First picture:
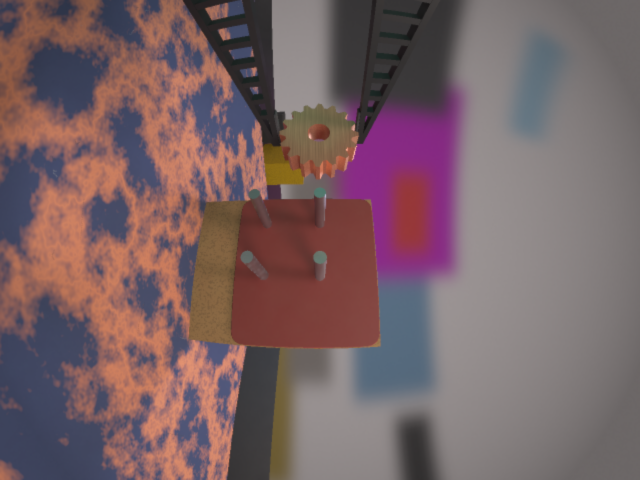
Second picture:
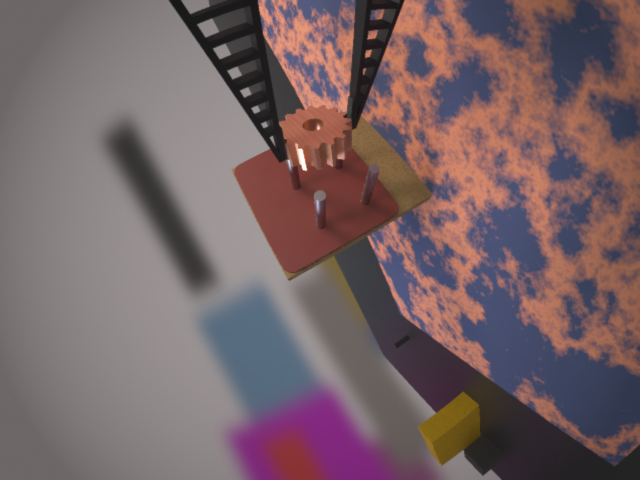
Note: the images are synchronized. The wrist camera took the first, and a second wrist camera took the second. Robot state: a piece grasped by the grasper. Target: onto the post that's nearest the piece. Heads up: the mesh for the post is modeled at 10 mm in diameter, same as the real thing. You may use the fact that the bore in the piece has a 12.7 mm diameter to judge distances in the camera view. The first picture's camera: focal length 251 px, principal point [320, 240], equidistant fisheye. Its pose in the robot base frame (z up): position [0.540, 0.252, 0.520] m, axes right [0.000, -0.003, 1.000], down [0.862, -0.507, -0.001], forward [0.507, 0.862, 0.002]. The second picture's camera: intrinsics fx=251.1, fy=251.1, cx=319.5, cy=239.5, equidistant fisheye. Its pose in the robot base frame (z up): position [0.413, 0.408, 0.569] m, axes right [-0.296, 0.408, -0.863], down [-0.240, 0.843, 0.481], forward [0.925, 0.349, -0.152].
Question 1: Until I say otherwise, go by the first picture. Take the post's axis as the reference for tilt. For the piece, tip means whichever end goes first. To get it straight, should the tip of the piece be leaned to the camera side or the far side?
Lean it 9.9° to the camera side.

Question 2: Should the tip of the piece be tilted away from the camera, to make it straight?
No

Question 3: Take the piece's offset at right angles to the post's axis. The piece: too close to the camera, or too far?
Too close
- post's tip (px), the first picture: [319, 192]
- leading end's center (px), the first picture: [318, 147]
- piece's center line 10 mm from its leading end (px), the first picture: [318, 138]
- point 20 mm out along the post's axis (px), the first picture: [319, 178]
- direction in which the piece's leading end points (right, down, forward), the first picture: [0.00, 0.19, 0.98]
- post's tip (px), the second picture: [320, 195]
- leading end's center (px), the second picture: [316, 145]
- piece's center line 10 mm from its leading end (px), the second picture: [314, 132]
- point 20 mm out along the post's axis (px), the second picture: [319, 182]
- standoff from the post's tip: 59.1 mm
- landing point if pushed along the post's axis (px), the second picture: [318, 192]
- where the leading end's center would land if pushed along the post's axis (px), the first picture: [319, 195]
